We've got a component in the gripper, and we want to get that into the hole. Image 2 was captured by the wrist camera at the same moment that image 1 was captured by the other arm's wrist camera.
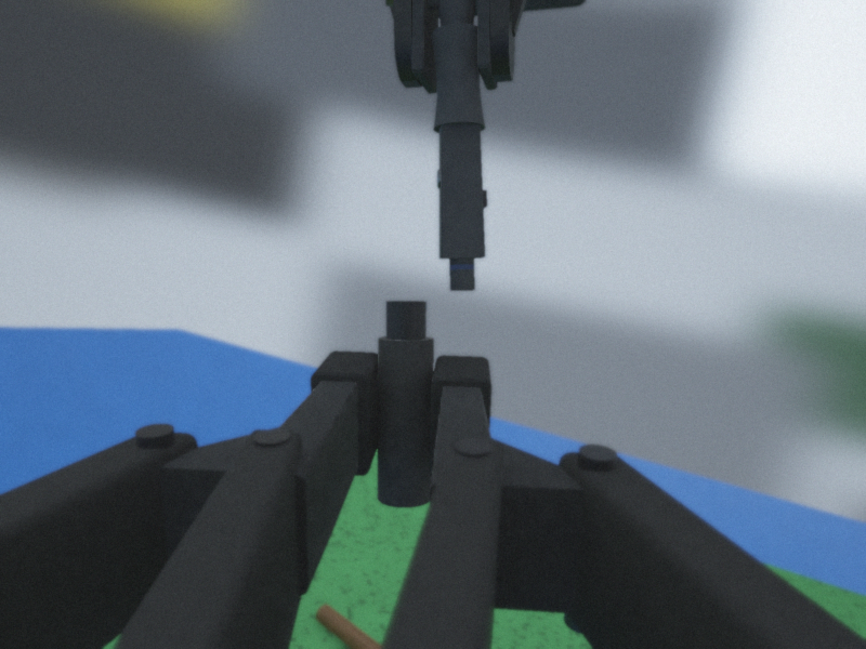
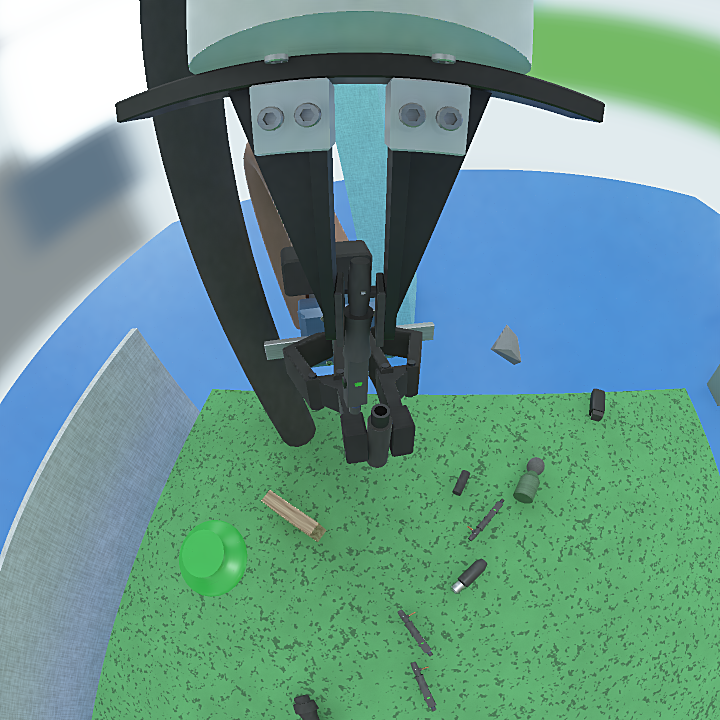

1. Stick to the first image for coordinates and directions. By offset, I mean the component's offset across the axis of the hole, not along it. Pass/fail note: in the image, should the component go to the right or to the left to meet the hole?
To the left

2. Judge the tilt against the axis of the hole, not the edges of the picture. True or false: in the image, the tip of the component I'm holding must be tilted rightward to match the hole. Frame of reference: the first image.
False

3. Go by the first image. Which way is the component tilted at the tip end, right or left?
Right

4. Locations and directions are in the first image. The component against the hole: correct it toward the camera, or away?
away
